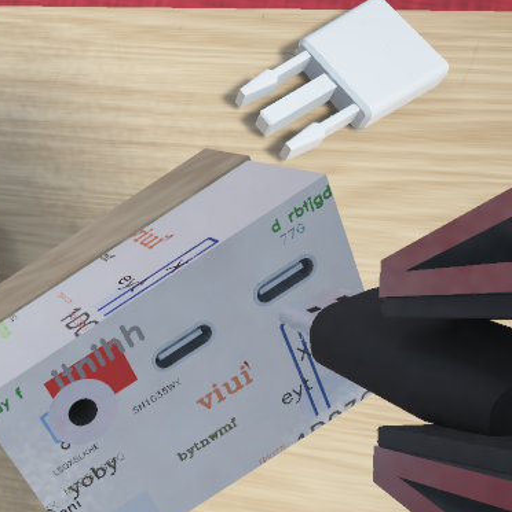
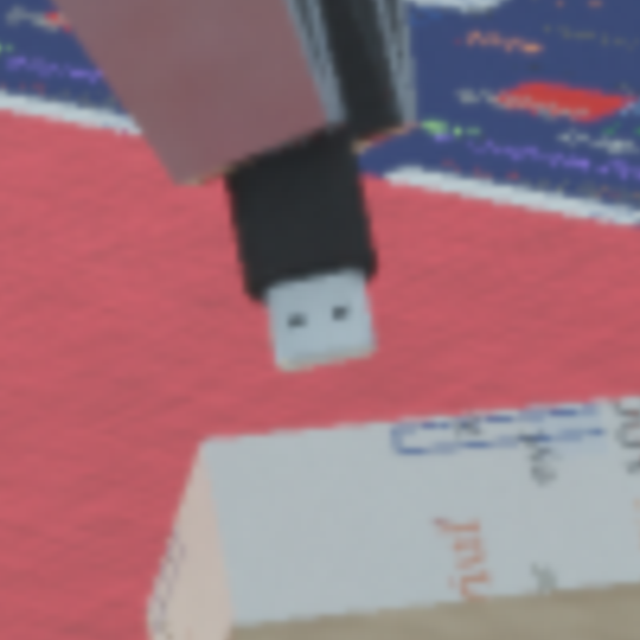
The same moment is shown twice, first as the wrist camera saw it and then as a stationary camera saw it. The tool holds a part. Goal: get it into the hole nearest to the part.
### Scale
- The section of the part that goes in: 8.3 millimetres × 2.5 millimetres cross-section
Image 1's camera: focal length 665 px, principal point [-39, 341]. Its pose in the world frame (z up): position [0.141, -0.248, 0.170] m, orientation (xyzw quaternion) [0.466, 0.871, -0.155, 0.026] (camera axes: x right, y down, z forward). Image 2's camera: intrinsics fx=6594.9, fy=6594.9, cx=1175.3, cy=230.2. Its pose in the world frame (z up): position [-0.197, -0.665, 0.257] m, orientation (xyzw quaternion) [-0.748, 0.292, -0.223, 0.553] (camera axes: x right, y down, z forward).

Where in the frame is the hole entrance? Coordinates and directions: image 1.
[285, 280]
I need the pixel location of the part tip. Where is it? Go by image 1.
[309, 305]
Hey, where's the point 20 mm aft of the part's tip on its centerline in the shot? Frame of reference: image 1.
[460, 372]
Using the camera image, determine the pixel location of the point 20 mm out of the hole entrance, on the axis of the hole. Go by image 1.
[409, 332]
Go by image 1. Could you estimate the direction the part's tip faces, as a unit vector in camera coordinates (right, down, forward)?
[-0.21, -0.35, 0.91]
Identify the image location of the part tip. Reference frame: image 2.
[327, 359]
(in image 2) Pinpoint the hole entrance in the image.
[303, 479]
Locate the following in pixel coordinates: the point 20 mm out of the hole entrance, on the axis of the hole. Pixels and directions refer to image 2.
[262, 261]
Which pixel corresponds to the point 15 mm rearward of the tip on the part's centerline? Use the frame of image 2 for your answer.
[296, 196]
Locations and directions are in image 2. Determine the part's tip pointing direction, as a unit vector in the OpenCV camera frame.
[0.22, 0.89, -0.39]
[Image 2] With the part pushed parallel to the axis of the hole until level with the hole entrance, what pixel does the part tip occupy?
[347, 465]
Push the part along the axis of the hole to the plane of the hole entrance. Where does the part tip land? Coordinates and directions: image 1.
[258, 282]
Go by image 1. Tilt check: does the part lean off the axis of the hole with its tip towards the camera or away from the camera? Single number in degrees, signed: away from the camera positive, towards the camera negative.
0
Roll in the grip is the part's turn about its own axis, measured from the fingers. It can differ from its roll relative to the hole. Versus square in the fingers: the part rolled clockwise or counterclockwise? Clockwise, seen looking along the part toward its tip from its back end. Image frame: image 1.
counterclockwise
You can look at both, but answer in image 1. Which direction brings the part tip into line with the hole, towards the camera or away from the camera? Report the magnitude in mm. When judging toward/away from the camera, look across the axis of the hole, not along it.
away, 3.6 mm
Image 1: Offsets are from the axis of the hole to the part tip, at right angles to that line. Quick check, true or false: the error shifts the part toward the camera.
True
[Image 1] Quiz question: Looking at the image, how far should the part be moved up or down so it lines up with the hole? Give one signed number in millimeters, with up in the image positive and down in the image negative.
+1.6 mm
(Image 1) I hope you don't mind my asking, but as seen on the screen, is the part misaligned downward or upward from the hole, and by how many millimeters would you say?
Downward, 1.6 mm
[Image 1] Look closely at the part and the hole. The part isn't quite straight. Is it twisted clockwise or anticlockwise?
clockwise
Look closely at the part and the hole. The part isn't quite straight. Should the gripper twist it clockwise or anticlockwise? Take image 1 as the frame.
anticlockwise
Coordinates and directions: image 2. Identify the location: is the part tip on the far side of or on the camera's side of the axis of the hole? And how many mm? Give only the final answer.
camera's side, 1.2 mm
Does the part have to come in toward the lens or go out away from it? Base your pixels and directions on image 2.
out
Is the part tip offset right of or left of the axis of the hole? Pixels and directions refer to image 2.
right
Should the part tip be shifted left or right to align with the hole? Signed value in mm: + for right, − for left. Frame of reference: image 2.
-3.7
